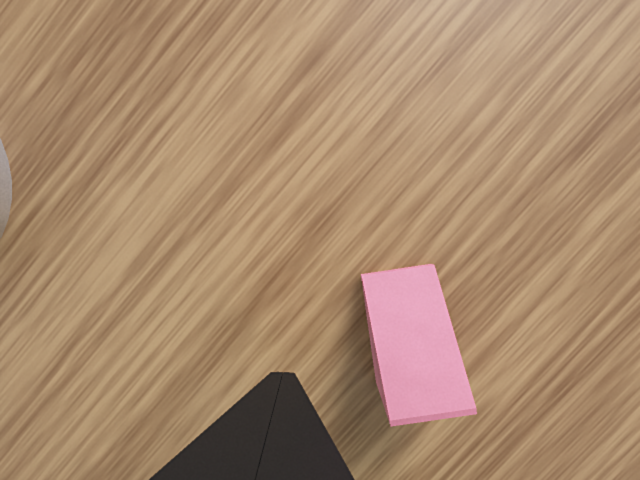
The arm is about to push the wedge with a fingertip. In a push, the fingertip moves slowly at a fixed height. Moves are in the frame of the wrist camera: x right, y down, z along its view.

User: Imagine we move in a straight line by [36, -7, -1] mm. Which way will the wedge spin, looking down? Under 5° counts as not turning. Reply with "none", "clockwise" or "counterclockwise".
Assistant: none

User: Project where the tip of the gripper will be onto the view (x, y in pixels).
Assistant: [385, 358]

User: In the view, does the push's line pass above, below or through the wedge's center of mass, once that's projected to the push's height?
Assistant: Through it
